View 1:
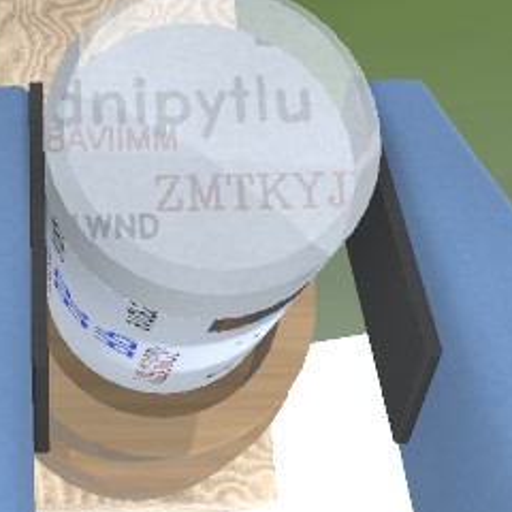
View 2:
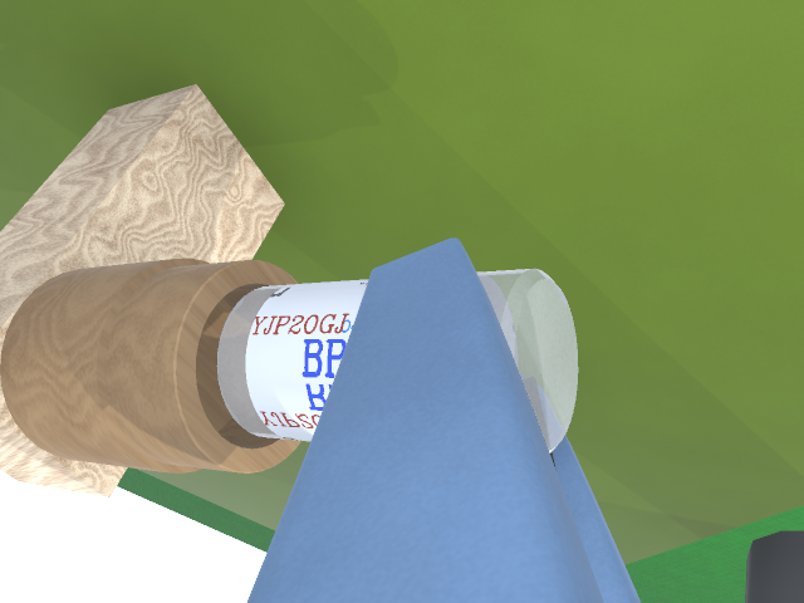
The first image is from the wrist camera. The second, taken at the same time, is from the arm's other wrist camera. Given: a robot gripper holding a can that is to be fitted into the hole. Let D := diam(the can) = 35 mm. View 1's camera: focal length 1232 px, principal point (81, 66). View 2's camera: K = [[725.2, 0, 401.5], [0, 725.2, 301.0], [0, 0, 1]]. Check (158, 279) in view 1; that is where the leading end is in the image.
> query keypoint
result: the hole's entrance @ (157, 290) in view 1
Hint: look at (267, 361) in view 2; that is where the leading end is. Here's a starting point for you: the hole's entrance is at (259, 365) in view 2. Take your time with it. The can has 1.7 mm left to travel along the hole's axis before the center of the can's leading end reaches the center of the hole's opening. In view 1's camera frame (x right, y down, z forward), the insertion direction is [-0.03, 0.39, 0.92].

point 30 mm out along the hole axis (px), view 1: (176, 238)
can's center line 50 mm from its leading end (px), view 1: (194, 179)
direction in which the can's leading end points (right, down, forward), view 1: [-0.03, 0.39, 0.92]
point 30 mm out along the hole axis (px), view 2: (363, 366)
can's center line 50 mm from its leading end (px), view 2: (456, 362)
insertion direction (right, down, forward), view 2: [-0.84, 0.04, 0.54]
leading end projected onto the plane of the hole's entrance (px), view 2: (262, 360)
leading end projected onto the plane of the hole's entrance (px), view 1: (157, 281)
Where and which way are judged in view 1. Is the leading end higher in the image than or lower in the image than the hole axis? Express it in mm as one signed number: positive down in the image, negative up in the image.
-1.3
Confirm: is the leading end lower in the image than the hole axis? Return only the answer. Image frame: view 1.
no
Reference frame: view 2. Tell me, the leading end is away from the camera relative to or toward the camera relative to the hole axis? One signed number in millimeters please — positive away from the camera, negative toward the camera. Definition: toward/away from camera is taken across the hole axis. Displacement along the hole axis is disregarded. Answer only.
+0.8
